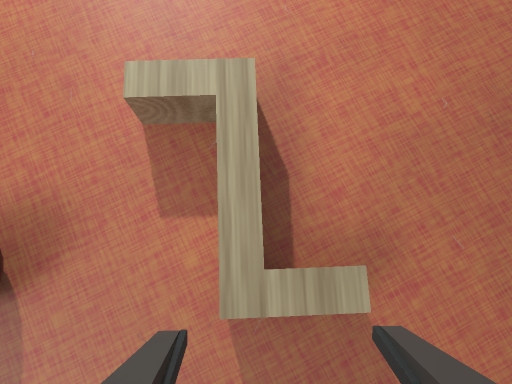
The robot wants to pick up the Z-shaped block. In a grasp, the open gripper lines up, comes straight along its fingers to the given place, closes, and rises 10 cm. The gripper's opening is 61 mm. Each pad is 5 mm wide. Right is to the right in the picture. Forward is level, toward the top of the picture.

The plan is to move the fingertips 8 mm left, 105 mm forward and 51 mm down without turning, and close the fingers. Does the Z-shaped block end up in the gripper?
Yes

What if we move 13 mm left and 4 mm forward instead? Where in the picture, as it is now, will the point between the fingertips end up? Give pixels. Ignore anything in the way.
(242, 321)

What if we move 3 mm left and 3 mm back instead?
(269, 342)

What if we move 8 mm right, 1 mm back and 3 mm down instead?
(301, 334)

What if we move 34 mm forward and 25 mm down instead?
(272, 236)

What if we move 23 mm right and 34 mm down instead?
(327, 319)
